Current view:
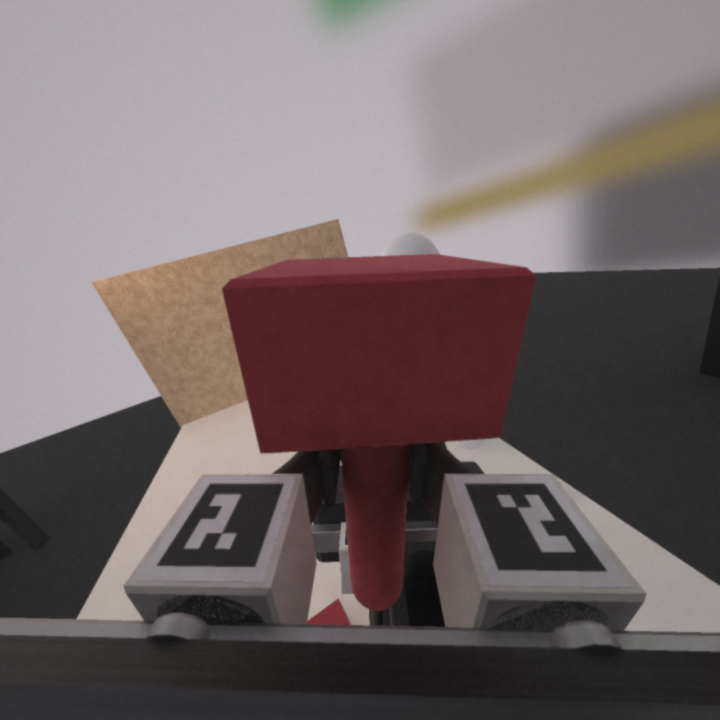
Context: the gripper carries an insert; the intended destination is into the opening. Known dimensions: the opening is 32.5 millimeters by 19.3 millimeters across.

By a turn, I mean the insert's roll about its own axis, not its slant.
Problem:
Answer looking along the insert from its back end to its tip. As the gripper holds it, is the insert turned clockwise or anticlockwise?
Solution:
anticlockwise
